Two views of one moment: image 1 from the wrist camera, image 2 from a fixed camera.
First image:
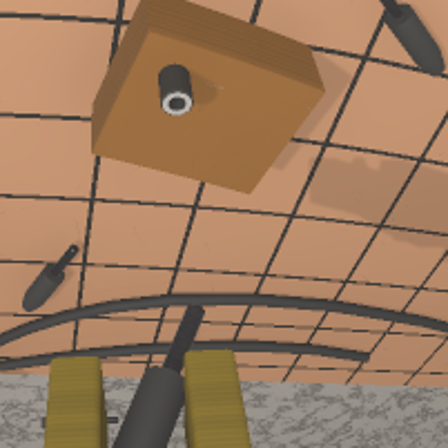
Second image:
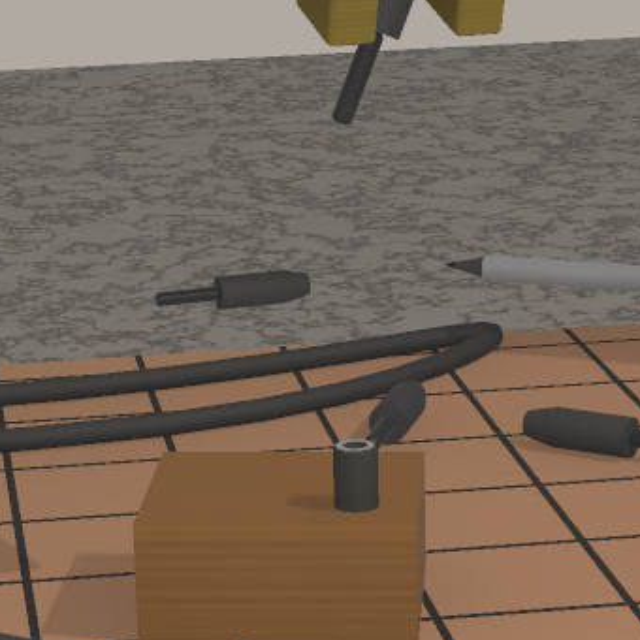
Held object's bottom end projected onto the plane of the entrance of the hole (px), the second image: (348, 439)

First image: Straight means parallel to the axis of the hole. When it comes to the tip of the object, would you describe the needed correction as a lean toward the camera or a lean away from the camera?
Toward
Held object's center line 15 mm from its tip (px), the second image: (369, 46)
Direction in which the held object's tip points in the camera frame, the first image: [0.33, -0.83, 0.44]
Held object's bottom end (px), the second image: (340, 122)
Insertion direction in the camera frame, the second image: [0.03, 0.97, 0.24]

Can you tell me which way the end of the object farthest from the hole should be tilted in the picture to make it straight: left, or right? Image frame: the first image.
Right

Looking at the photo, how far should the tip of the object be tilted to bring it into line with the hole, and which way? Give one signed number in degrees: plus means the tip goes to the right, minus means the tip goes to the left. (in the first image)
-23°
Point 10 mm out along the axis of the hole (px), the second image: (354, 394)
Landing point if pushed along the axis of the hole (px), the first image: (176, 115)
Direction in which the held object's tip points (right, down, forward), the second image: [-0.35, 0.93, 0.10]
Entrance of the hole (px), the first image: (177, 103)
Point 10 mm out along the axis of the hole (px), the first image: (179, 128)

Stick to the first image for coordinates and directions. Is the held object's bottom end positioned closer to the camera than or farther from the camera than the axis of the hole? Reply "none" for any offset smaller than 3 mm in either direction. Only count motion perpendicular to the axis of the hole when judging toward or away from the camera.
Farther
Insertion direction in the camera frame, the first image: [-0.07, -0.88, 0.47]
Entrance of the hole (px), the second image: (355, 445)
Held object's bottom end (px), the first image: (196, 307)
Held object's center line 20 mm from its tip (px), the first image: (163, 388)

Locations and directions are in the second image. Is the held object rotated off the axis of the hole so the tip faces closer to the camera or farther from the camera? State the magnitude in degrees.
8° closer

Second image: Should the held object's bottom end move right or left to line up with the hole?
Right

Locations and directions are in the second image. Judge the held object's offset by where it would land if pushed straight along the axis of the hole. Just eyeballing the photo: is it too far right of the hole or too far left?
It's too far left.
